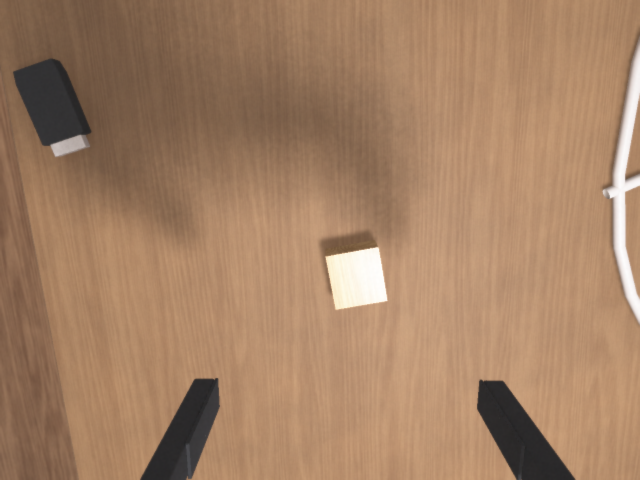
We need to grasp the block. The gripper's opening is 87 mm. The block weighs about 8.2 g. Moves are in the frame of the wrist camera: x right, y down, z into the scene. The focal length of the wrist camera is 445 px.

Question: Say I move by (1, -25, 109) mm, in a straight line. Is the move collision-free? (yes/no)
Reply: no
